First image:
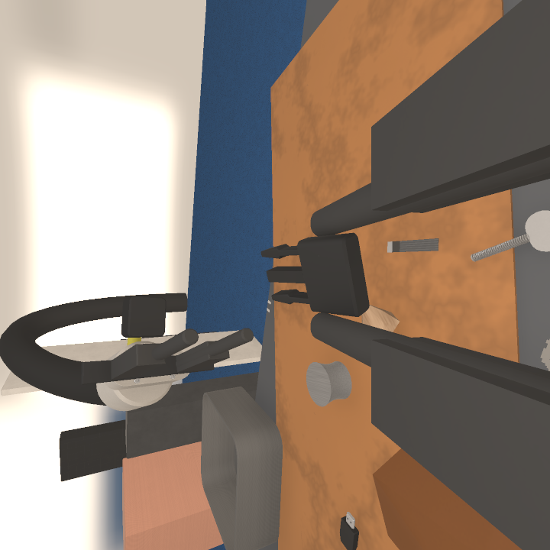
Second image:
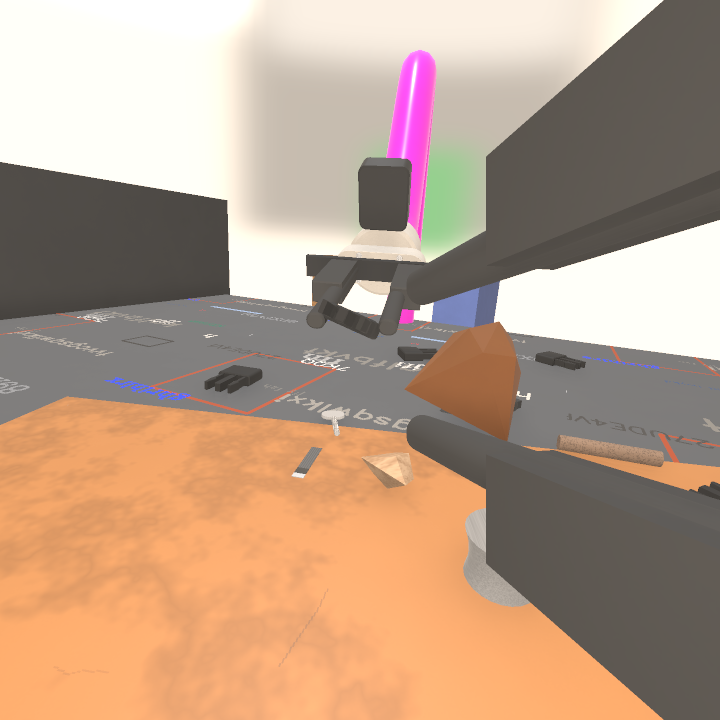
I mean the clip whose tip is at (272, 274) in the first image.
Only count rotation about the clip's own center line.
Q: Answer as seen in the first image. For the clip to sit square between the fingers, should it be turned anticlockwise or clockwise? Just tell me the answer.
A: clockwise
